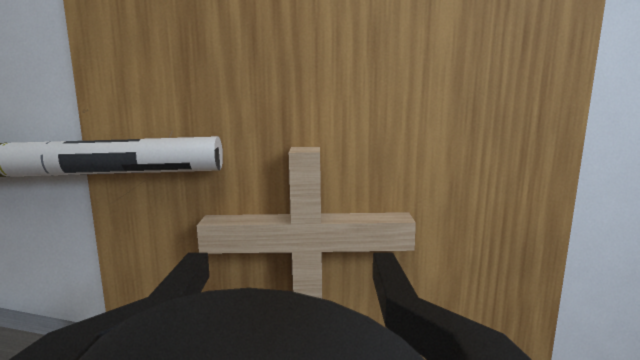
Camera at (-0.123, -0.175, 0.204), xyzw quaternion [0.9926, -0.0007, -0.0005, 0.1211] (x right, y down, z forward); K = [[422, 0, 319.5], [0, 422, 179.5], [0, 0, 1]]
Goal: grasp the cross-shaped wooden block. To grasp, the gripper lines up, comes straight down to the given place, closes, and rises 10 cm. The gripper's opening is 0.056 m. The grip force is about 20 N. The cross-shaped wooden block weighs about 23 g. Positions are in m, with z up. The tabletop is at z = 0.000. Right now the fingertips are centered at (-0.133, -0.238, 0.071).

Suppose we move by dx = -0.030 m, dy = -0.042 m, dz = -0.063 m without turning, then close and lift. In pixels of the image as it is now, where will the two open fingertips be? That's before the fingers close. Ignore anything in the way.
(186, 288) and (296, 288)

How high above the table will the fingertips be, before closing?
0.009 m

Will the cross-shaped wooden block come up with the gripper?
No.
